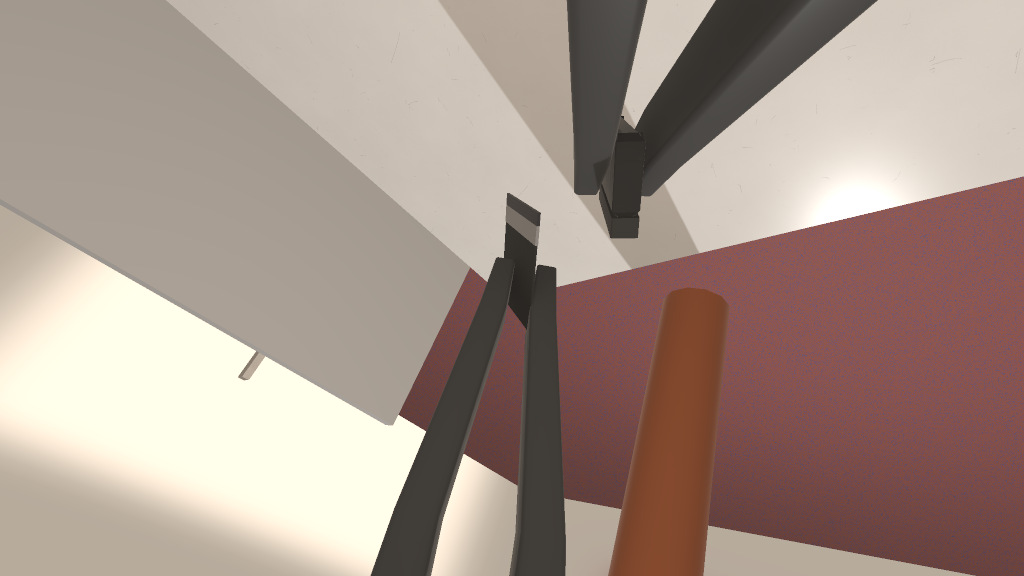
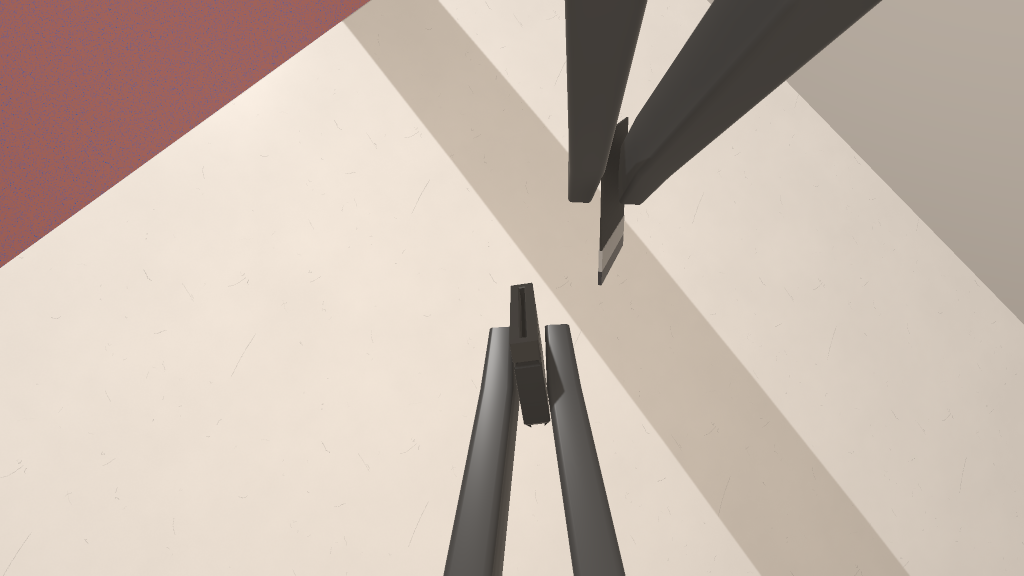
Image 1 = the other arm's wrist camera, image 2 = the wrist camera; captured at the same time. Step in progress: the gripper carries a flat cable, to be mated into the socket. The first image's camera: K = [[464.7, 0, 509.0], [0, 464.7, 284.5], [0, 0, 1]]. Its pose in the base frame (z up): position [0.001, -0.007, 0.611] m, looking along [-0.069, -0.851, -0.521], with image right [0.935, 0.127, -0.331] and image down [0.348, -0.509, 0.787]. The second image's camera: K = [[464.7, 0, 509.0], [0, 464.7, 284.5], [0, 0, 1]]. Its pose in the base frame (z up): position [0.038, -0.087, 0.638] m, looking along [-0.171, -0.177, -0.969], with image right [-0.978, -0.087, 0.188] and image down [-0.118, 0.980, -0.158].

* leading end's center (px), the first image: (522, 202)
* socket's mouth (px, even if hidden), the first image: (616, 215)
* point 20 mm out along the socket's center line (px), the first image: (612, 281)
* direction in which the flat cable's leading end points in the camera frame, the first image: [0.06, -0.93, -0.37]
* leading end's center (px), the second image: (611, 263)
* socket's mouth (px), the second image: (522, 309)
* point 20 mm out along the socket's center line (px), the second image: (510, 235)
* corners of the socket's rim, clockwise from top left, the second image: (519, 287), (524, 286), (526, 336), (520, 337)
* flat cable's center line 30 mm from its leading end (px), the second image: (615, 160)
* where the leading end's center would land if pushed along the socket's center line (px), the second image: (611, 268)
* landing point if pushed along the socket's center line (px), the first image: (522, 197)

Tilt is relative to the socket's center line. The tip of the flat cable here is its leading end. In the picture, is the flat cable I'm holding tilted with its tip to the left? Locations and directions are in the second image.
Yes

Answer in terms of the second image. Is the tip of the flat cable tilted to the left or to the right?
The tip is tilted to the left.

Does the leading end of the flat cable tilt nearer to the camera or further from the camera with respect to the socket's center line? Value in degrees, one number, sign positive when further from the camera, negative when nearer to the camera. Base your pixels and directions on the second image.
4

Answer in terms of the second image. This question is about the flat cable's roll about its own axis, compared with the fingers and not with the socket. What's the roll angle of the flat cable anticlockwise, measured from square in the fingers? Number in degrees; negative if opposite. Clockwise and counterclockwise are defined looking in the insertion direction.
-23

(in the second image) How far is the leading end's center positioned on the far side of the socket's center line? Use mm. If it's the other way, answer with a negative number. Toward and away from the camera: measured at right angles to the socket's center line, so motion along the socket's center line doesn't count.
22.0

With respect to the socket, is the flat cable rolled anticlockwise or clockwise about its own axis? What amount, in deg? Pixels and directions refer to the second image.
clockwise, 23°

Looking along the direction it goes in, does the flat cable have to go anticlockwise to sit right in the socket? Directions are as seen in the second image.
Yes

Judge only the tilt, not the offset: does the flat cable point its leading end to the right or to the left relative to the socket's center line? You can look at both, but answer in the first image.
right

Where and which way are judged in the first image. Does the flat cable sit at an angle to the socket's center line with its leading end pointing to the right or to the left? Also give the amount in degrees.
right, 5°

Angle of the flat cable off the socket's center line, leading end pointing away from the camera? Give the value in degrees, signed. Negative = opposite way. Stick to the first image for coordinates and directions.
5

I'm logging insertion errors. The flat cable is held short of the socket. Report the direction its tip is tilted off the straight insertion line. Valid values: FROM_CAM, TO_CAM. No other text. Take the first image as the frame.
FROM_CAM

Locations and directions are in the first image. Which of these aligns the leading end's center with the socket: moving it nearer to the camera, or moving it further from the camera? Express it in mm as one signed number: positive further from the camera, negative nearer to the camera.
-19.8
